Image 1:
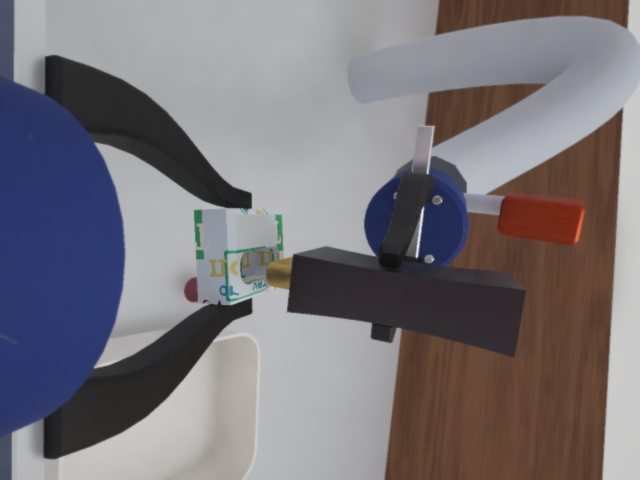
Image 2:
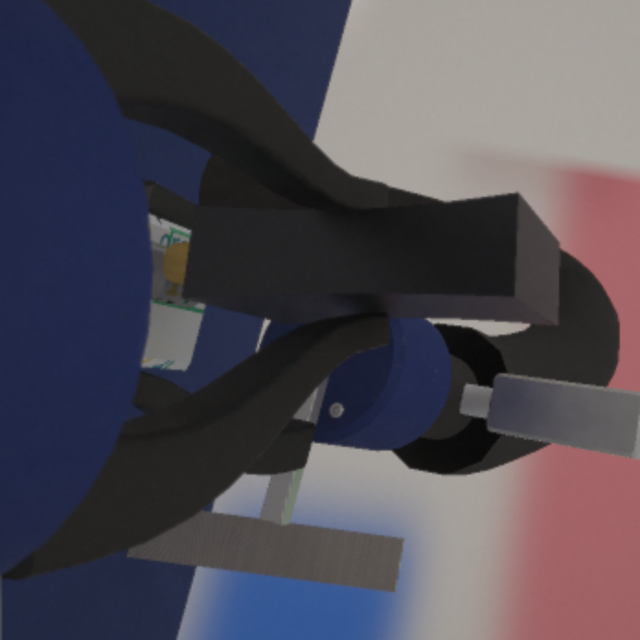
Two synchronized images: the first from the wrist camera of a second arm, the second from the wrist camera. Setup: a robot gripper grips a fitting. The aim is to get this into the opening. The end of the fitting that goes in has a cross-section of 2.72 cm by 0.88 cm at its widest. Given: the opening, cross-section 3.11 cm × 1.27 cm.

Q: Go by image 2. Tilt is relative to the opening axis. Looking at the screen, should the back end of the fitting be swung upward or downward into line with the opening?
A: downward
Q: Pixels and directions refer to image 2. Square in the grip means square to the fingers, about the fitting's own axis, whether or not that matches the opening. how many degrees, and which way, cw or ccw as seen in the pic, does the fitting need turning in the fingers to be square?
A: 12° ccw
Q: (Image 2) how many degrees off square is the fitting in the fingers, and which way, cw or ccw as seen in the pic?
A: 12° cw
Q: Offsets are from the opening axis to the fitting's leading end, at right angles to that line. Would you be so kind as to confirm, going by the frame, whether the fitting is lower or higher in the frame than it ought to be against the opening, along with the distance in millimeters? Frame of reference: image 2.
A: Higher, 2.2 mm
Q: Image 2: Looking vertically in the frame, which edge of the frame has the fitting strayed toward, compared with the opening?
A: The top edge
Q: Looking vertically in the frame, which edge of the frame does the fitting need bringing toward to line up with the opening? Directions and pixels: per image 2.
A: The bottom edge
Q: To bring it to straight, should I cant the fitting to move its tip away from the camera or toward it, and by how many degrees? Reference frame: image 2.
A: Tip toward the camera, 4°
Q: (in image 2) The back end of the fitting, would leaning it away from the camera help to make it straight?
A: Yes
